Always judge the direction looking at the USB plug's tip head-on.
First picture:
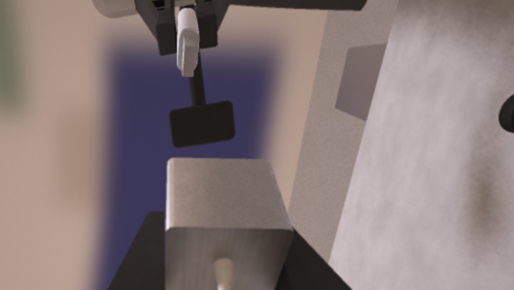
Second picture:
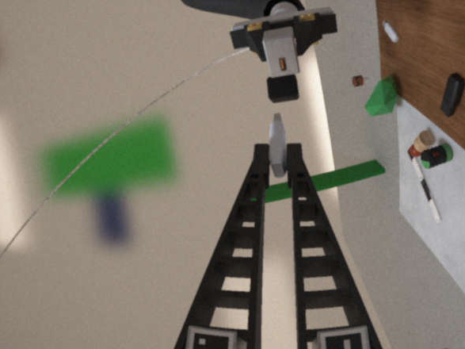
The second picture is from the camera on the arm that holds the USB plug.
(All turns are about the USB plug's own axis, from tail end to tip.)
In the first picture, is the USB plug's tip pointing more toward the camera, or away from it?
toward
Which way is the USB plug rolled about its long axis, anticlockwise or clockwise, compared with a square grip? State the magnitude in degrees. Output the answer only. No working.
11 deg clockwise
